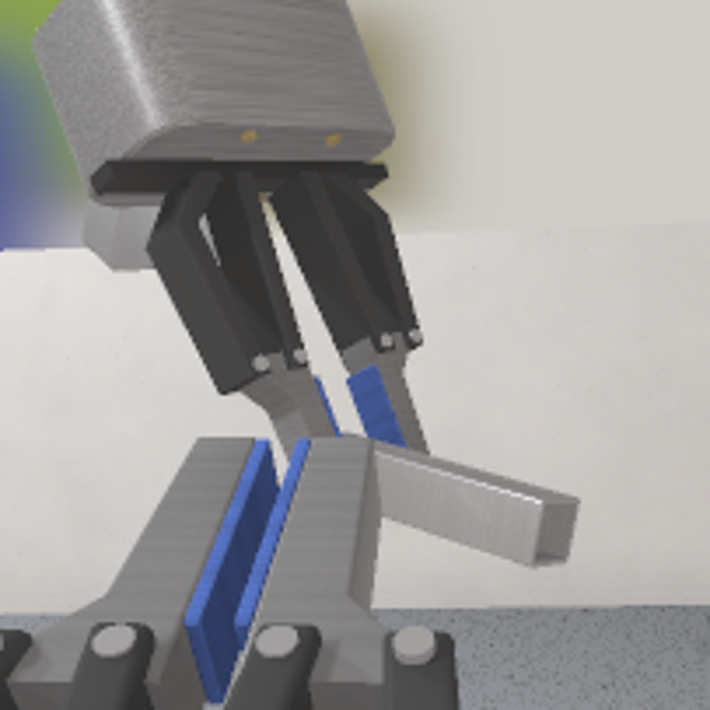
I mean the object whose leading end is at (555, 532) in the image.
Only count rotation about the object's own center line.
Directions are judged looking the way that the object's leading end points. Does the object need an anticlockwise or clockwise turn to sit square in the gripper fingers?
clockwise

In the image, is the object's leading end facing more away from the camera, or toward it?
toward

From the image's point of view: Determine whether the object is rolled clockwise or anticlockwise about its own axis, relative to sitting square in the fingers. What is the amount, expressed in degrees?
13.6° clockwise
